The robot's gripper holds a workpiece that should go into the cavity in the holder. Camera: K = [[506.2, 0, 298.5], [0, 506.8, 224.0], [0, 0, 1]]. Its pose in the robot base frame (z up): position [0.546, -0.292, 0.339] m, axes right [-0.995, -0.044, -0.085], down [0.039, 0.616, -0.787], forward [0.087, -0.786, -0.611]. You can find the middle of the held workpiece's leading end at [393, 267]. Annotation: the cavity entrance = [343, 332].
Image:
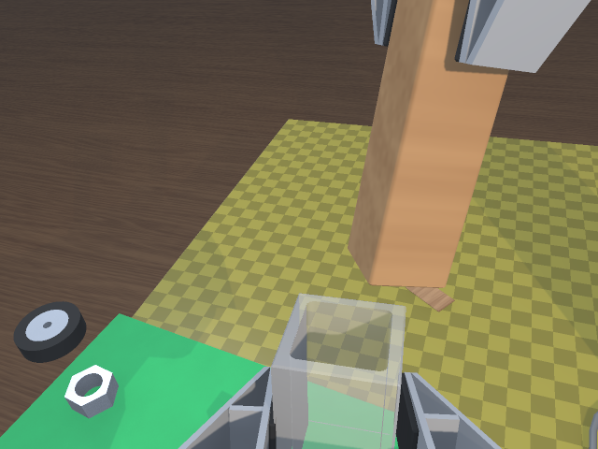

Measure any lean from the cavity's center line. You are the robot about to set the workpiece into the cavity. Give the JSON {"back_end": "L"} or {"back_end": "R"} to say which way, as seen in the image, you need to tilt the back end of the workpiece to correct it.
{"back_end": "L"}
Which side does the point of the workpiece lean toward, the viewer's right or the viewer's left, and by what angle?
The viewer's left, 8°
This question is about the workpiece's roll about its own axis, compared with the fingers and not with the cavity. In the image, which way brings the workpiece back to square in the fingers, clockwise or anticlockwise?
anticlockwise
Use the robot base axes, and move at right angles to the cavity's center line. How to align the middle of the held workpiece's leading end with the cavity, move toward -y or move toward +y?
+y
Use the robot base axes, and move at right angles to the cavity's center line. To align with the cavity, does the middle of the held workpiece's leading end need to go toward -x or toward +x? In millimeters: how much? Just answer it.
11.8 mm +x
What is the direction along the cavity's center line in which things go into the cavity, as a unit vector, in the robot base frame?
[0.06, 0.18, -0.98]
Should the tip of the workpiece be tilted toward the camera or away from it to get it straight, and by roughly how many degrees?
Away from the camera, 6°
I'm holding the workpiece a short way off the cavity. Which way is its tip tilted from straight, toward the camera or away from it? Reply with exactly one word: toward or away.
toward
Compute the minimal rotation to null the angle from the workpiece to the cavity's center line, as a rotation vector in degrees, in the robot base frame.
[-6, 9, 1]
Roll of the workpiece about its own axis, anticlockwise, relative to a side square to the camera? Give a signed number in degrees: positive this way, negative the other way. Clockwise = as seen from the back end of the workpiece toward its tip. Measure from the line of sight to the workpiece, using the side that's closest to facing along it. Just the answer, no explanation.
+26
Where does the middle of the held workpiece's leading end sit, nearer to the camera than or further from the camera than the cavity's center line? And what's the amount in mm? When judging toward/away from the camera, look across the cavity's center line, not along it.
16.1 mm further
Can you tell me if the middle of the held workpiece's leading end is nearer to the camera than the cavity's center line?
No
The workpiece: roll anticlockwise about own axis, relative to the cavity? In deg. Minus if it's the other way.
+23
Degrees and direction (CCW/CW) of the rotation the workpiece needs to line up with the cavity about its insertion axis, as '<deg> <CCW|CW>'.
23 CW
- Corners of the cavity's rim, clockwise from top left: [308, 300], [393, 310], [387, 372], [287, 357]
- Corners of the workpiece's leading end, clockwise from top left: [348, 249], [413, 252], [444, 288], [370, 285]
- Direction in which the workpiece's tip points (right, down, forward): [-0.15, 0.91, 0.38]
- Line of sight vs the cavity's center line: 50 degrees
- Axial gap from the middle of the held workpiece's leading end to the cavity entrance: 7.4 mm
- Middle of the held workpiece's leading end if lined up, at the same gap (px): [344, 305]
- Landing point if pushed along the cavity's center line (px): [391, 293]
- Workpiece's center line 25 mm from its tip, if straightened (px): [402, 167]
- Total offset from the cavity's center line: 19.1 mm
